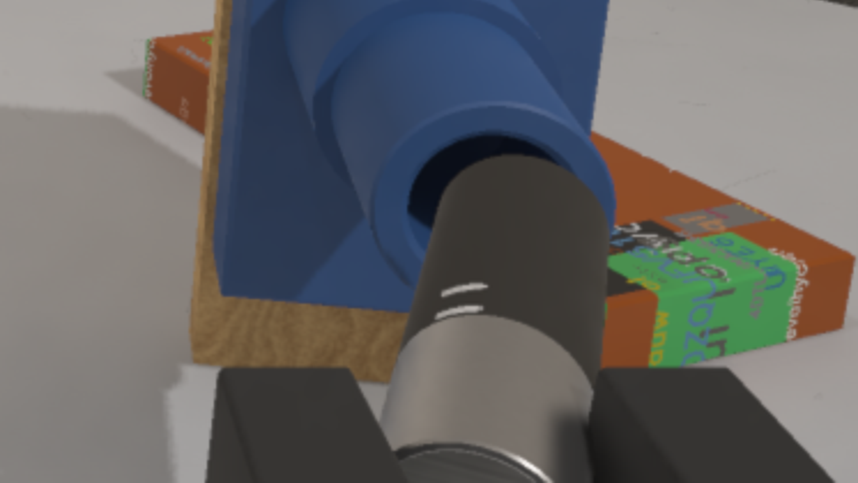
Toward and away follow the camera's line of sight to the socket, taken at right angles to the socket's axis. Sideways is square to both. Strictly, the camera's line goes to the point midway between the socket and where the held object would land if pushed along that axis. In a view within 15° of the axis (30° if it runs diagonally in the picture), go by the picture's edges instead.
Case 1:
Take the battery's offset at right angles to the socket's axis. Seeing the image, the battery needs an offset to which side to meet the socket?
The left

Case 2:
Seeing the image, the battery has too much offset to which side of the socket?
The right

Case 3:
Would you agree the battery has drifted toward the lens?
Yes

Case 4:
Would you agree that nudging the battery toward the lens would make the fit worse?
Yes

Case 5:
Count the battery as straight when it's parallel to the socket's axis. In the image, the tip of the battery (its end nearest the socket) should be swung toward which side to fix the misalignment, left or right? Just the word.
left

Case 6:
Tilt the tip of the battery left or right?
Left
